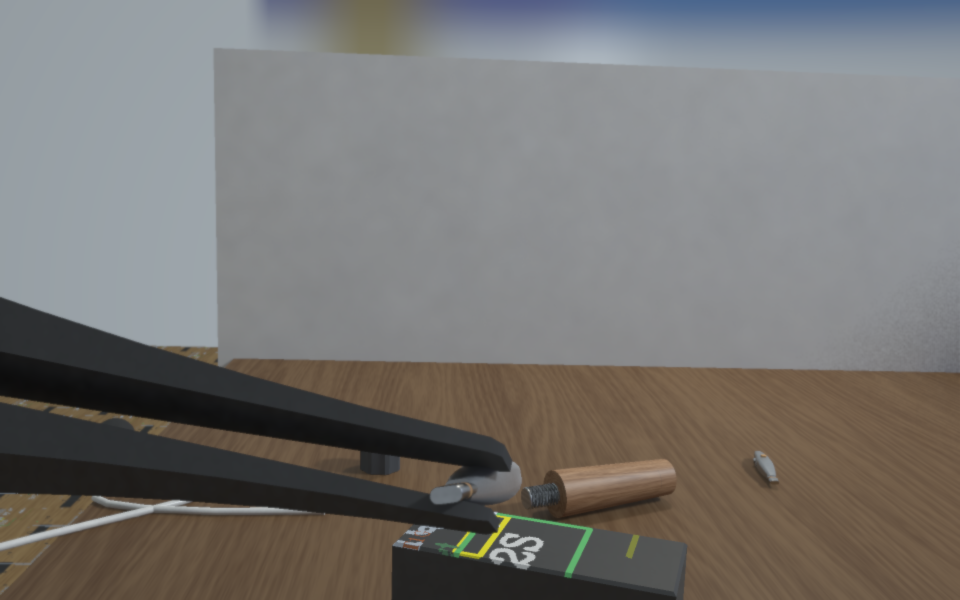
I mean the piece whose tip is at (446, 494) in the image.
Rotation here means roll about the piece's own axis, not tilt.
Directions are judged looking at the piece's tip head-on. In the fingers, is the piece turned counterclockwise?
yes
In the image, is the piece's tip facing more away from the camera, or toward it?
toward
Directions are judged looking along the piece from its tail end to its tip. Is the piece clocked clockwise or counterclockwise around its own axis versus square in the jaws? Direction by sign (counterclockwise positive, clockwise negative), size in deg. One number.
-17
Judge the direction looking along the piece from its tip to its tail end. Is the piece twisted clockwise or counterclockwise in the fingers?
counterclockwise
